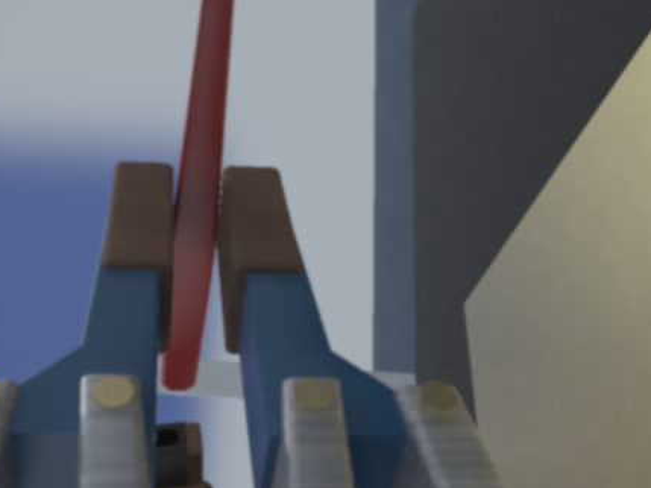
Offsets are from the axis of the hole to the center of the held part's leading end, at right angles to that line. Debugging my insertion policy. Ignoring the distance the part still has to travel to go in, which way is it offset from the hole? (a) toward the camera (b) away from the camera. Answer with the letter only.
b

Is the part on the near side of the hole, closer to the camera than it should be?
No

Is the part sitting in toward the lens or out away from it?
out

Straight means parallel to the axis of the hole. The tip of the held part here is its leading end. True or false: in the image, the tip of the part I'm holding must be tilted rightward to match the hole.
True

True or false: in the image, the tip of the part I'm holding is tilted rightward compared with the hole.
False

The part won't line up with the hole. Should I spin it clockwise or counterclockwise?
Spin it 5° counterclockwise.

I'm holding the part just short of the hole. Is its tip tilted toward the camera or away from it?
Away from the camera.

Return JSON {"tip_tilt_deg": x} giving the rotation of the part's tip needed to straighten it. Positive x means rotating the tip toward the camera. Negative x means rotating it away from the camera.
{"tip_tilt_deg": 5}

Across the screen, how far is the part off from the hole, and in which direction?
6 mm to the right

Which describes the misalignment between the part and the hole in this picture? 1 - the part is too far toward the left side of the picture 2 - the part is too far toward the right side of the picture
2

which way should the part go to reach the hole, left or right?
left
